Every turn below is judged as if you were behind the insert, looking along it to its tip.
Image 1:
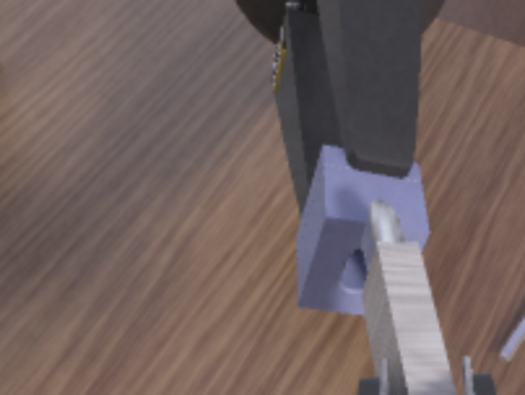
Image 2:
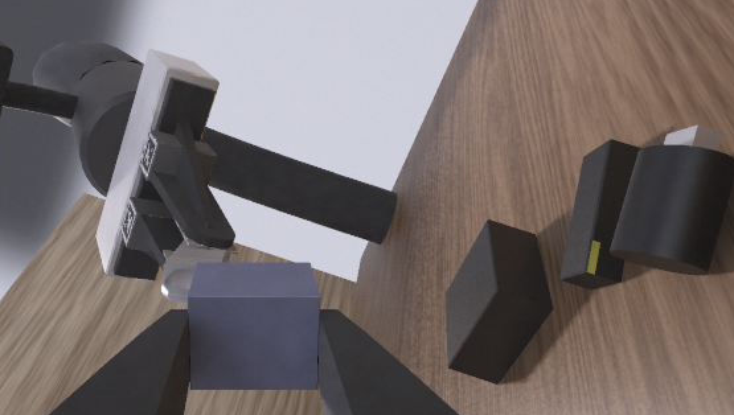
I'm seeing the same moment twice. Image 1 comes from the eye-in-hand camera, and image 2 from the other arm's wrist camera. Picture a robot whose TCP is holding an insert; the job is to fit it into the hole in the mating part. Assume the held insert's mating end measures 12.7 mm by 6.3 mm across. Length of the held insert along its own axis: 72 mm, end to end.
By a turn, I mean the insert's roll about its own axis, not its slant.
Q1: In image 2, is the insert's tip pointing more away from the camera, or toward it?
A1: Toward

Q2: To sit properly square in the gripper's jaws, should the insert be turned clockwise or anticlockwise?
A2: Anticlockwise

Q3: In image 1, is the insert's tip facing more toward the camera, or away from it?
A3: Away
